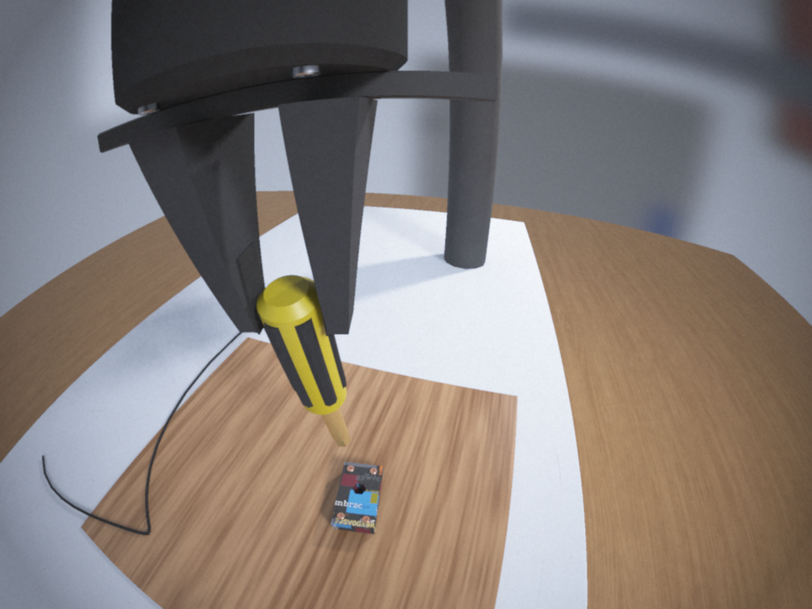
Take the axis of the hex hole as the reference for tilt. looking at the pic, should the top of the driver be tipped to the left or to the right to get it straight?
right
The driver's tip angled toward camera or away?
away
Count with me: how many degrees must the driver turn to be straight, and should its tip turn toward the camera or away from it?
12.9 degrees, toward the camera.
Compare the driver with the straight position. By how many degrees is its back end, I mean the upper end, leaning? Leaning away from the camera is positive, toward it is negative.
-12.9°
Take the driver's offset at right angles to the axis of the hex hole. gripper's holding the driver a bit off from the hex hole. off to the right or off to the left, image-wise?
to the left
